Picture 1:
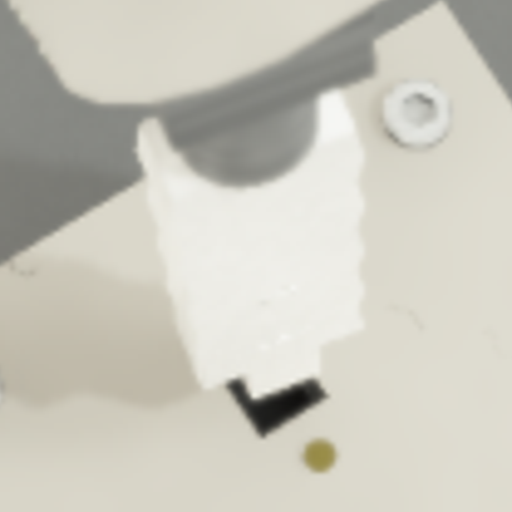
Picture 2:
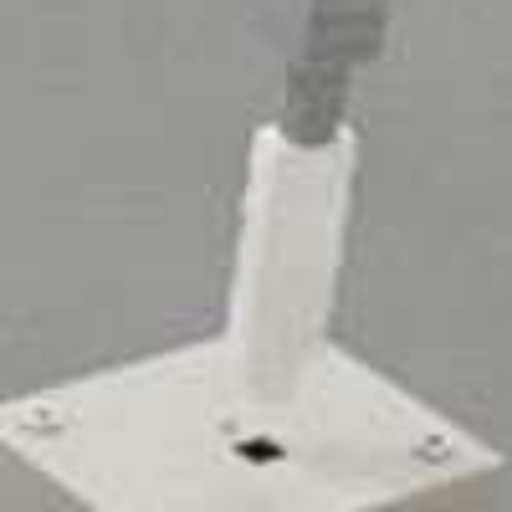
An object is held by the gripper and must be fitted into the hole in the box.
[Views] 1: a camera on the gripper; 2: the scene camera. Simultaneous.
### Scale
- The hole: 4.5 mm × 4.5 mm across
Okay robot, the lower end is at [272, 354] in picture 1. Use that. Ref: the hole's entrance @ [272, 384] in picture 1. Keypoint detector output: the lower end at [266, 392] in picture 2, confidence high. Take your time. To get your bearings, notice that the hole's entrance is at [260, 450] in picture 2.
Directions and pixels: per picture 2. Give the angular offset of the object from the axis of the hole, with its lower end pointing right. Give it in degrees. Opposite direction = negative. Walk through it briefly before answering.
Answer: Lower end at [266, 392]
30 mm back along its center line: [305, 144]
If it were straight, that would be at [290, 134]
The difference has a component of 15.9 px right
At about 9.85 px/mm, that's 15.9 / 9.85 = 1.6 mm
Its upper end leans asin(1.6 / 30) = 3° that way, so its lower end points left
Final answer: -3

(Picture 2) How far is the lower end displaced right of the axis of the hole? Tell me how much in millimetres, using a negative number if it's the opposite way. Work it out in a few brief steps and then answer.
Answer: Lower end at [266, 392], hole at [260, 450]
Gap along the axis ≈ 6.9 mm
Pushed straight in, it lands at [261, 450]
Its miss has a component of 0.6 px right
Scale that way ≈ 9.58 px/mm
Offset = 0.6 / 9.58 = 0.1 mm
Final answer: 0.1

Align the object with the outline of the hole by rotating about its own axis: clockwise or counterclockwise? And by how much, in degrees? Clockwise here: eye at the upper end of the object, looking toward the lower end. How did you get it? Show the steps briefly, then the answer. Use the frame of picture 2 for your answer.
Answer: Across its lower end, its midline runs from [248, 395] to [284, 389]
Matched to the hole, that would run from [250, 397] to [282, 387]
So it's rolled about 11° clockwise
Final answer: counterclockwise, 11°

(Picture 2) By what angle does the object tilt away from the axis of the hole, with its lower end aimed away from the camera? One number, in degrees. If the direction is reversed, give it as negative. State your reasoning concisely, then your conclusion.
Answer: Lower end at [266, 392]
30 mm back along its center line: [305, 144]
If it were straight, that would be at [290, 134]
The difference has a component of 7.2 px closer to the camera
At about 4.38 px/mm, that's 7.2 / 4.38 = 1.6 mm
Its upper end leans asin(1.6 / 30) = 3° that way, so its lower end points farther from the camera
Final answer: 3
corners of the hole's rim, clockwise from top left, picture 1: [221, 373], [284, 335], [324, 396], [261, 435]
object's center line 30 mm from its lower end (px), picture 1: [249, 139]
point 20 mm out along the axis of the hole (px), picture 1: [276, 286]
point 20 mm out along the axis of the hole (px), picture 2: [276, 281]
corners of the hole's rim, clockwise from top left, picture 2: [230, 446], [263, 435], [290, 454], [256, 465]
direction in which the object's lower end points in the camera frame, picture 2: [-0.14, 0.85, 0.51]
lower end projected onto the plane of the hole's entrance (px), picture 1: [271, 385]

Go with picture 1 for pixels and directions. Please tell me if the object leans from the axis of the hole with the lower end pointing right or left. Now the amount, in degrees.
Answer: right, 3°

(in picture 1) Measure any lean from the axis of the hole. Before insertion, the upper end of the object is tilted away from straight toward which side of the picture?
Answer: Left
